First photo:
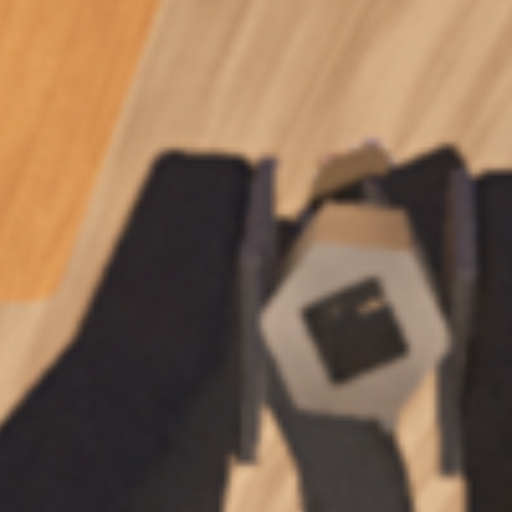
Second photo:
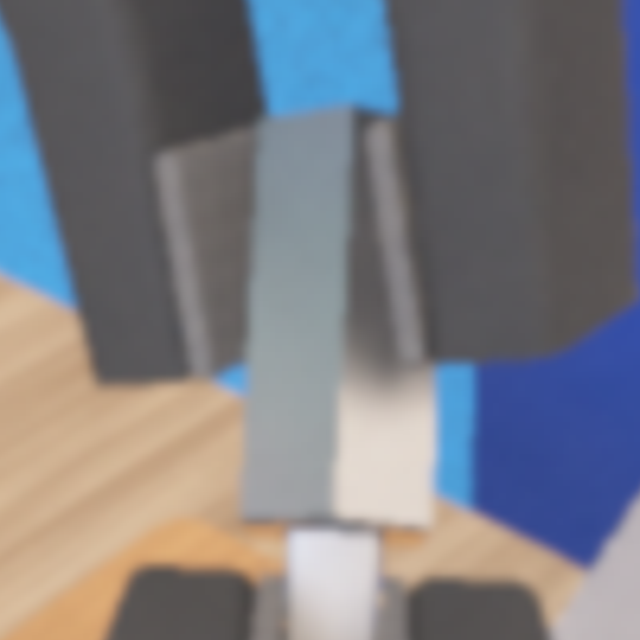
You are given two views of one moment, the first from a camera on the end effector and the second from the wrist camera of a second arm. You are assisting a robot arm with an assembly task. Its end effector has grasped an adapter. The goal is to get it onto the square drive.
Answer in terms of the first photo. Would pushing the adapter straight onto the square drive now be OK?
Yes. It's lined up and straight, so slide it straight on.
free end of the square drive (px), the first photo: (357, 274)
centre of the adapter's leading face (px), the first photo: (358, 274)
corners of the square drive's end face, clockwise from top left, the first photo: (313, 257), (374, 230), (402, 291), (341, 318)
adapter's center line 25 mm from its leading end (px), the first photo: (355, 322)
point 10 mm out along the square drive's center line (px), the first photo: (357, 292)
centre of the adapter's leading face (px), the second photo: (334, 535)
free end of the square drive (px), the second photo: (334, 538)
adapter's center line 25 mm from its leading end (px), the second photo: (349, 187)
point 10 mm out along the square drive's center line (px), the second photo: (340, 396)
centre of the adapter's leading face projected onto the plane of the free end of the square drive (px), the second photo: (334, 538)
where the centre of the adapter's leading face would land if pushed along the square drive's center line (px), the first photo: (358, 274)
